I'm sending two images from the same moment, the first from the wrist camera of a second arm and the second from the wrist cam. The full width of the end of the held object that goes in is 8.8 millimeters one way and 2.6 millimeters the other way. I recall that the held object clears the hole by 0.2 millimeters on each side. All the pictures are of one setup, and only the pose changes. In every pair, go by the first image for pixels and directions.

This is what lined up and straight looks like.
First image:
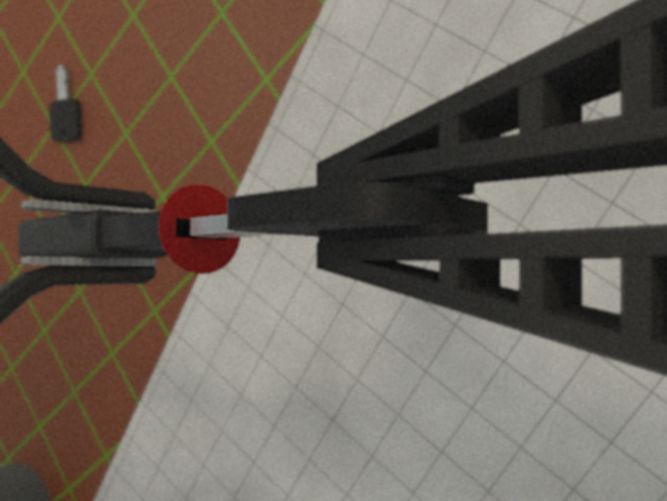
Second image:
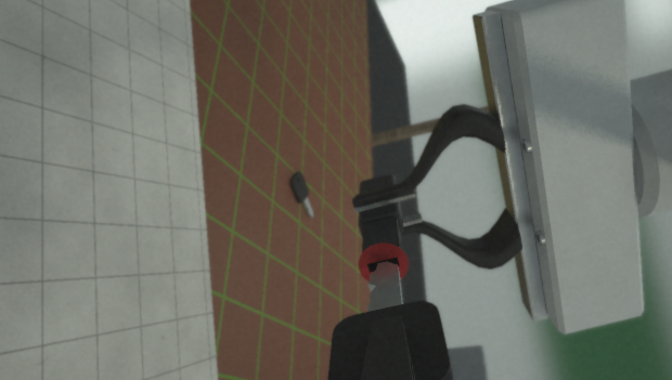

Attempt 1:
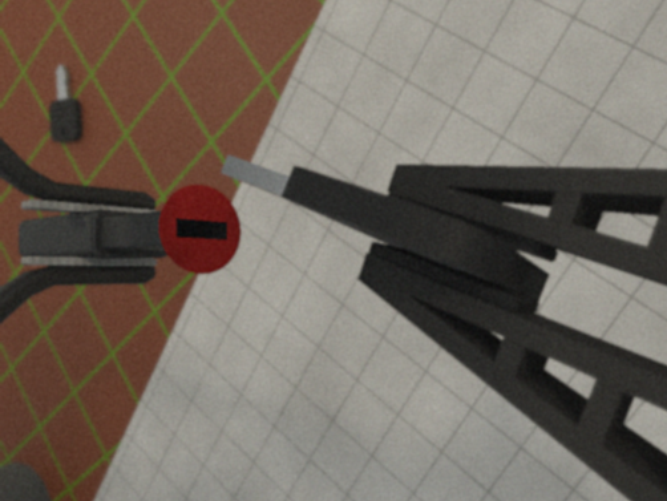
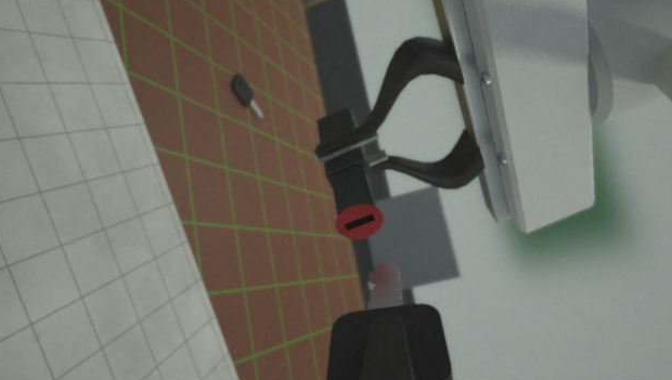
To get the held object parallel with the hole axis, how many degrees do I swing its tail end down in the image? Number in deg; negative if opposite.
-19
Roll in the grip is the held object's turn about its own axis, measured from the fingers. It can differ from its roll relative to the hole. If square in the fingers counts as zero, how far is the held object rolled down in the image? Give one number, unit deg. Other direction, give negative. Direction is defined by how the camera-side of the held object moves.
-6
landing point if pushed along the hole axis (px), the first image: (189, 177)
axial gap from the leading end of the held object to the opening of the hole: 12 mm

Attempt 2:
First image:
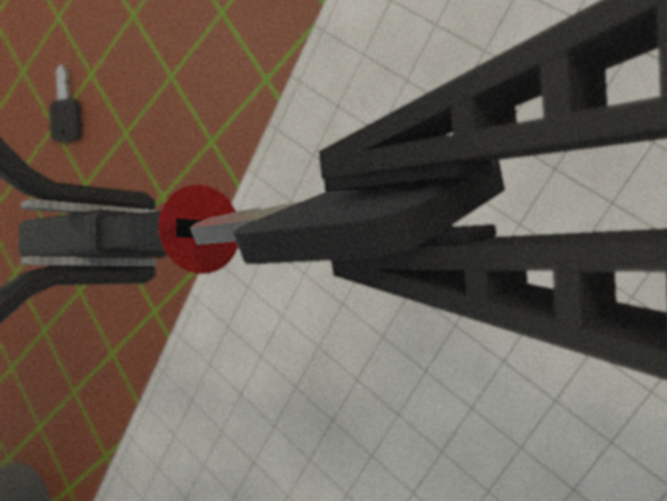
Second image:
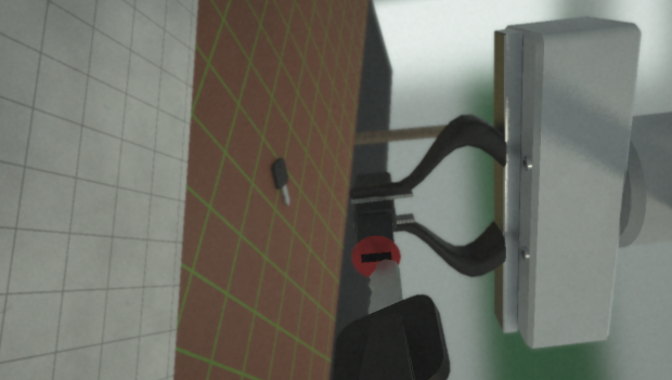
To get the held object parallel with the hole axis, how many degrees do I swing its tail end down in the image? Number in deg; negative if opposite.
1
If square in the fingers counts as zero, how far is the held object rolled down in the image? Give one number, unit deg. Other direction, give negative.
13
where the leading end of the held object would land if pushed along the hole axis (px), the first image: (191, 229)
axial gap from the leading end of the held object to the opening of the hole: 4 mm

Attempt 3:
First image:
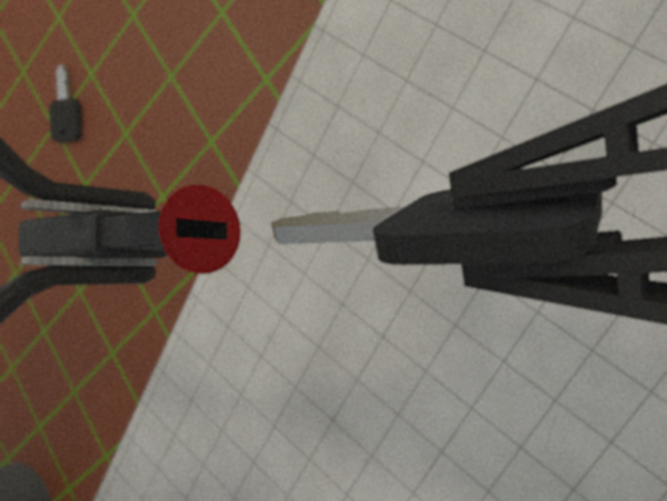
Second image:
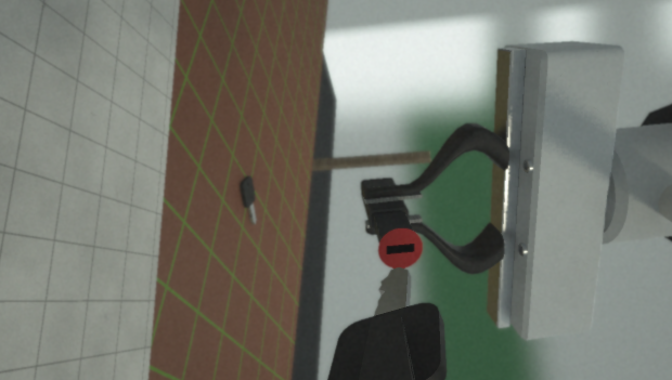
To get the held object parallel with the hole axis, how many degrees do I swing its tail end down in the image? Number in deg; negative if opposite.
-1
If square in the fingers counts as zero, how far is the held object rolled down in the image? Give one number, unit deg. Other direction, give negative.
8
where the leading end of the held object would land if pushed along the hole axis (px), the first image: (222, 232)
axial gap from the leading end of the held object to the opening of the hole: 14 mm

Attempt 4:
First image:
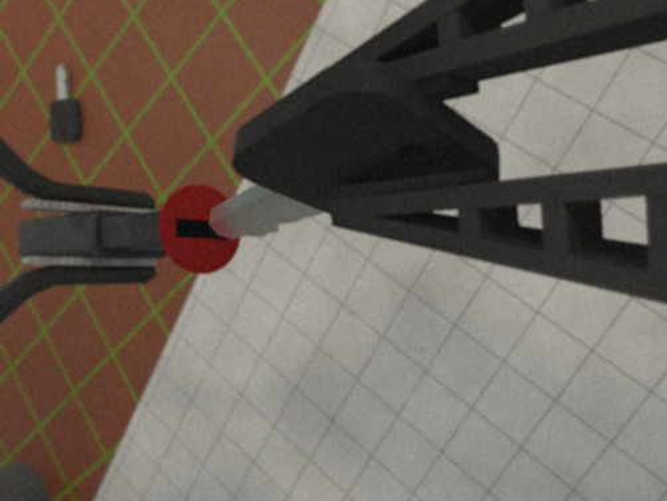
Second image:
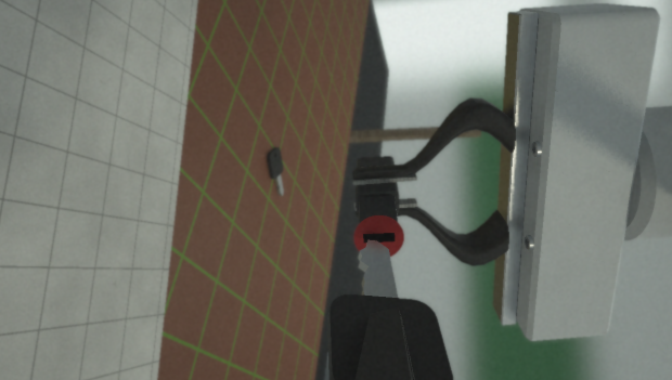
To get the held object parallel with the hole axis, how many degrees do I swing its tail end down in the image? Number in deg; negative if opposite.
12
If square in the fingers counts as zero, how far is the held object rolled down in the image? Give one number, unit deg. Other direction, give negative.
-27
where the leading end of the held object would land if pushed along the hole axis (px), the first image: (214, 230)
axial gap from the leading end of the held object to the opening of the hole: 3 mm

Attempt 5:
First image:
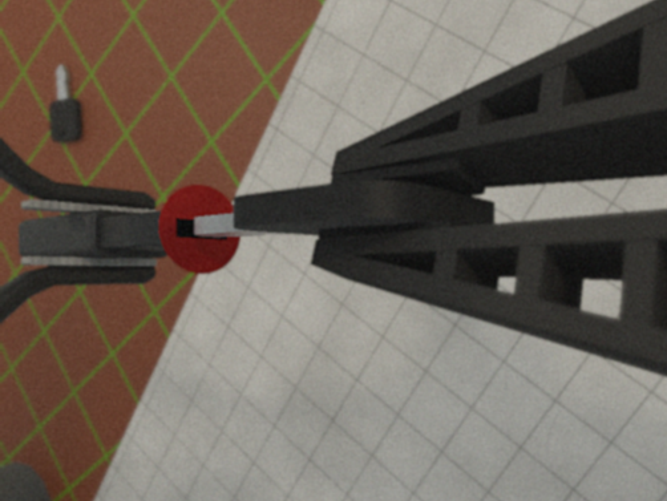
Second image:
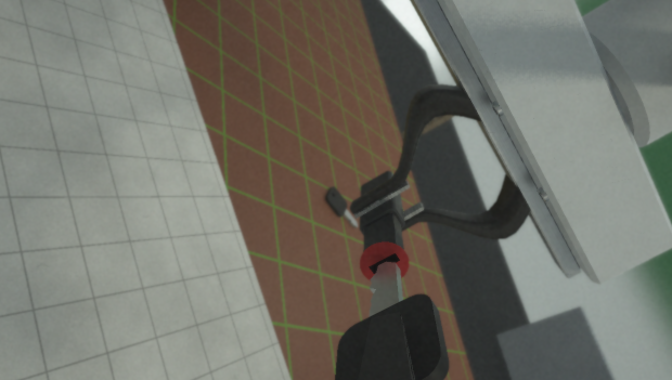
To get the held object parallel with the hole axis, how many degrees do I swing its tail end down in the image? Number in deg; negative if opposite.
0
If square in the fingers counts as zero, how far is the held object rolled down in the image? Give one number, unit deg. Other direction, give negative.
17
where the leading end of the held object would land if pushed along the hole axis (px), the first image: (203, 229)
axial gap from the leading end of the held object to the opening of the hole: 1 mm
